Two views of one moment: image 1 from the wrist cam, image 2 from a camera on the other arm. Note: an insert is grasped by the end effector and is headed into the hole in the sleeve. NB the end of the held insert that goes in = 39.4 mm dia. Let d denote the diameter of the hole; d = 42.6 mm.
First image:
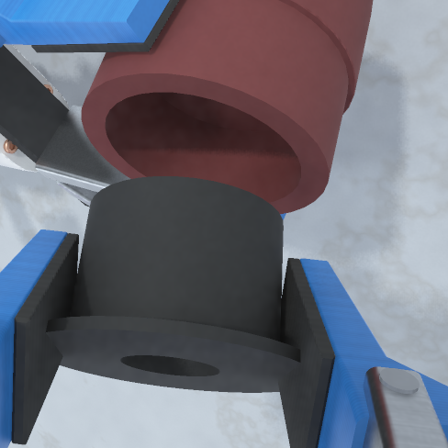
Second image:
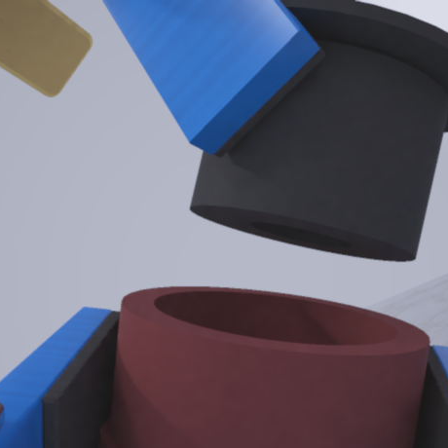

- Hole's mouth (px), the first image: (200, 155)
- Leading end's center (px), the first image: (185, 221)
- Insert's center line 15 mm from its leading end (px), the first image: (177, 292)
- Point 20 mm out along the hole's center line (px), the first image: (172, 240)
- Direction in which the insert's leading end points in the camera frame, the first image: [0.11, -0.89, 0.44]
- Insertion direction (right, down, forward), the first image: [0.30, -0.86, 0.42]
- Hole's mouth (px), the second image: (275, 314)
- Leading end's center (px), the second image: (301, 235)
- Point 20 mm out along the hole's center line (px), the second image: (289, 200)
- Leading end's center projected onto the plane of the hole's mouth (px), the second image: (290, 316)
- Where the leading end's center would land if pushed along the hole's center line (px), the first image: (204, 162)

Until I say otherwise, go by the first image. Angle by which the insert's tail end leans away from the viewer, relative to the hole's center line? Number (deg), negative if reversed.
-1.3

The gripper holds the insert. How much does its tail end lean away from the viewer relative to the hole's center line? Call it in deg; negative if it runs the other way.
-1.3

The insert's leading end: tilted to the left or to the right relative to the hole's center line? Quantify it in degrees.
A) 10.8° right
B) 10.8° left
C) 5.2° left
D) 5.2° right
B

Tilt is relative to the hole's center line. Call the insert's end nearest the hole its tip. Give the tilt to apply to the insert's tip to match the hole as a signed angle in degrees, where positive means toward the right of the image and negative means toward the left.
+10.8°

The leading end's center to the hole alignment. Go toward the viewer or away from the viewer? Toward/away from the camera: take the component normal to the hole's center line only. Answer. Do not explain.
Toward

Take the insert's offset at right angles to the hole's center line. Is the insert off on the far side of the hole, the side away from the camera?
Yes
